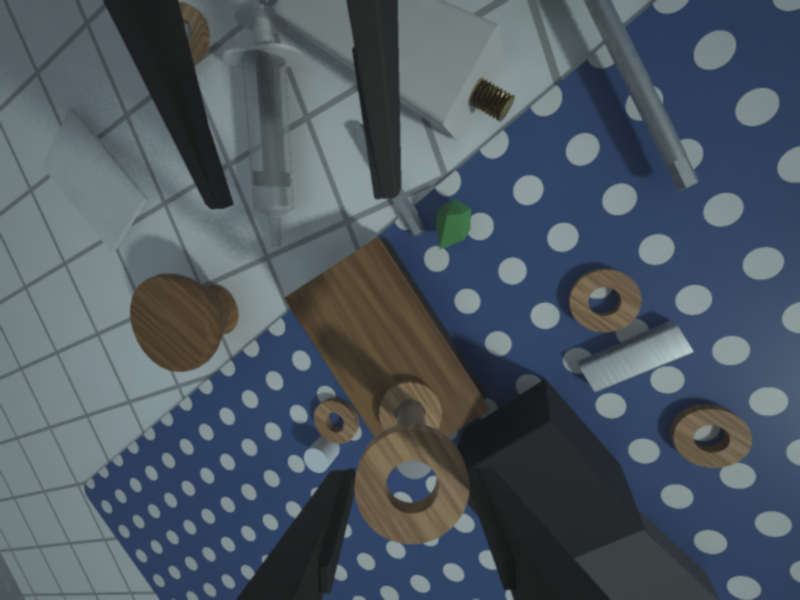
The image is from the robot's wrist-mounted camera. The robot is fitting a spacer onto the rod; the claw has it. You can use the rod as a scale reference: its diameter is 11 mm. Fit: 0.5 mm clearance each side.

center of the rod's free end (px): (414, 460)
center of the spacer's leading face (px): (411, 477)
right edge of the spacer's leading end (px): (465, 472)
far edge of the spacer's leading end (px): (415, 531)
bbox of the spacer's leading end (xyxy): [356, 423, 465, 531]
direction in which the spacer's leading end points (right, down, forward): [-0.02, -0.01, 1.00]
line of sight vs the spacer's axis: 26°
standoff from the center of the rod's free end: 21.7 mm
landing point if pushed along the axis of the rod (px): (409, 441)
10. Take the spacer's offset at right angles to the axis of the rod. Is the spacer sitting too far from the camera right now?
No
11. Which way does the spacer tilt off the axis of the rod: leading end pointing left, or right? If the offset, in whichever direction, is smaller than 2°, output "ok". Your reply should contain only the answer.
ok
